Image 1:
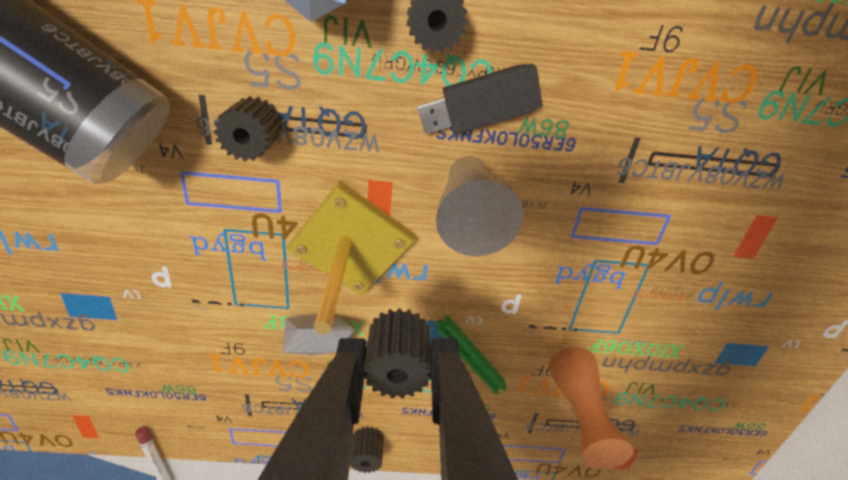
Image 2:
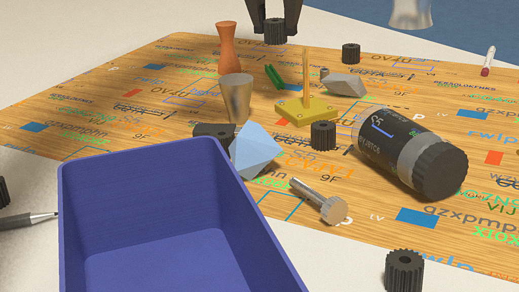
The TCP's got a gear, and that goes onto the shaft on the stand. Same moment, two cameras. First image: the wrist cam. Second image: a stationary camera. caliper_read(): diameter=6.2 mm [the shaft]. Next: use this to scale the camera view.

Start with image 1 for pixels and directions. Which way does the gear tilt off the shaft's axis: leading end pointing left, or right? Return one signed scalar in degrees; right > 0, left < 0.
0
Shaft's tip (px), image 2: (305, 47)
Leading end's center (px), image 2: (275, 41)
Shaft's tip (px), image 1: (322, 328)
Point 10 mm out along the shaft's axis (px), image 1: (317, 348)

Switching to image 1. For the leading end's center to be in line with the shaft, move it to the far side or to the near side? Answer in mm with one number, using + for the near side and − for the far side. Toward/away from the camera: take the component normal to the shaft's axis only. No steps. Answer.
-7
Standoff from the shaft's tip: 4 mm
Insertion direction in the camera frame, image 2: [0.05, 0.89, 0.45]
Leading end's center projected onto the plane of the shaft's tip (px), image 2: (275, 46)
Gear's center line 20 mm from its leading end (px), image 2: (274, 20)
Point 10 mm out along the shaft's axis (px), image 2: (305, 36)
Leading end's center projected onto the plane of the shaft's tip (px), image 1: (399, 323)
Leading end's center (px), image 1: (399, 331)
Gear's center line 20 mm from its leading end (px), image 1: (397, 375)
